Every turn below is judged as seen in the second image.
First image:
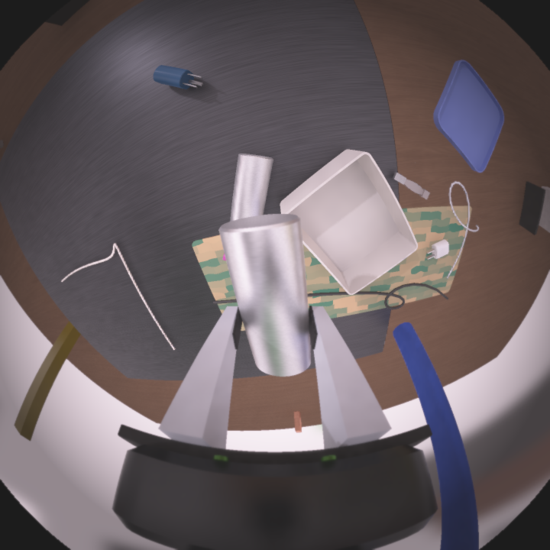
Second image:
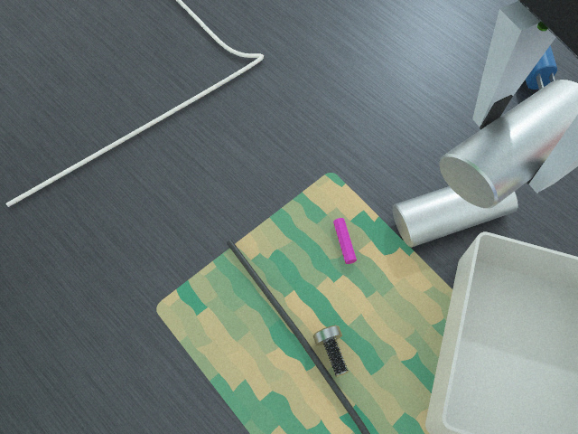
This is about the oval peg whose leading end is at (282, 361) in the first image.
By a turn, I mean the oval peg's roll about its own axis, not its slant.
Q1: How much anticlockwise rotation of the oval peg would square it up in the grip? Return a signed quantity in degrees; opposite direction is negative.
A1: -11
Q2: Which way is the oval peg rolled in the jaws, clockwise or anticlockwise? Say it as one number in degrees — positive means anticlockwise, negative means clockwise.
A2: +11
